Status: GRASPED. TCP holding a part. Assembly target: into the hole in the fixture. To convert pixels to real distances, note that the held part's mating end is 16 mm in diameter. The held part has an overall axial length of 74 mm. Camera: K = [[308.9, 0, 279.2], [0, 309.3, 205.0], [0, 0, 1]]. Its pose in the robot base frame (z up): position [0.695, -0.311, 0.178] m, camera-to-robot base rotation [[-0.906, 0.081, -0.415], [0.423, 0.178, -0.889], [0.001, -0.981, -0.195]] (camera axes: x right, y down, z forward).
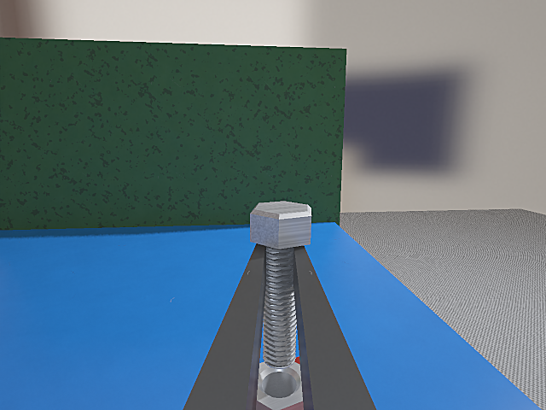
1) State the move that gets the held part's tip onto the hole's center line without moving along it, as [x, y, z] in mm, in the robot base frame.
[1.2, 2.6, 0.0]
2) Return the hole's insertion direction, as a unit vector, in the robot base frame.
[0.00, 0.00, -1.00]
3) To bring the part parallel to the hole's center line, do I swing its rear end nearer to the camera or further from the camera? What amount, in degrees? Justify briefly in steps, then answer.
If it were straight, the part would be seen about 52° from end-on
It's seen about 51° from end-on
Its rear end leans 52 - 51 = 1° nearer to the camera, so its tip points further from the camera
=> 1 degree further
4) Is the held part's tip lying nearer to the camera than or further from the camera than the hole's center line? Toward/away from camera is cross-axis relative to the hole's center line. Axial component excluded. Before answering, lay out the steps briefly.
Tip at (279, 358), hole at (279, 380)
Gap along the axis ≈ 9.9 mm
Pushed straight in, it lands at (279, 376)
Its miss has a component of 4.4 px further from the camera
Scale that way ≈ 1.56 px/mm
Offset = 4.4 / 1.56 = 2.8 mm
=> Further
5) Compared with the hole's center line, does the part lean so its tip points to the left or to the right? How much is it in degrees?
1 degree left
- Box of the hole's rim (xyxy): [261, 368, 296, 394]
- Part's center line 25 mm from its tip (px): (280, 310)
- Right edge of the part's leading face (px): (294, 358)
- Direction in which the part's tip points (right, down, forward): [-0.02, 0.98, 0.22]
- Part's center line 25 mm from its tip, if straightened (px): (279, 309)
